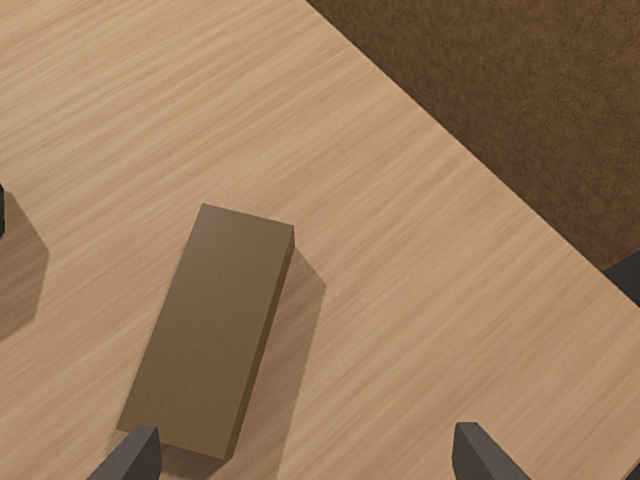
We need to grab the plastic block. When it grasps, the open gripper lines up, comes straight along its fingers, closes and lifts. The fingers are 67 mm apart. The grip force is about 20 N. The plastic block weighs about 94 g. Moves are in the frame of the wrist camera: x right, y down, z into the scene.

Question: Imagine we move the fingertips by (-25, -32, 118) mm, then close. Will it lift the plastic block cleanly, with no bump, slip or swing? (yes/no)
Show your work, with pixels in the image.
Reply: Open fingertips: (186, 272) and (332, 271)
Their height above the table: 6 mm
Way in: a finger hits the plastic block at (160, 314).
Answer: no

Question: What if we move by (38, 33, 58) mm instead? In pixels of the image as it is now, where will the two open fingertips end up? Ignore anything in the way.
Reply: (326, 473) and (519, 470)

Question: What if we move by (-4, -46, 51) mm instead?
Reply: (198, 242) and (401, 241)

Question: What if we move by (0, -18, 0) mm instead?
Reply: (160, 368) and (453, 365)

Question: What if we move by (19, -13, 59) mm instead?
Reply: (270, 339) and (463, 337)

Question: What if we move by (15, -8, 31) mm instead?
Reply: (245, 375) and (475, 372)

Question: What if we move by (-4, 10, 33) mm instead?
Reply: (182, 432) and (409, 430)

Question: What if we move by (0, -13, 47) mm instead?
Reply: (206, 345) and (414, 343)
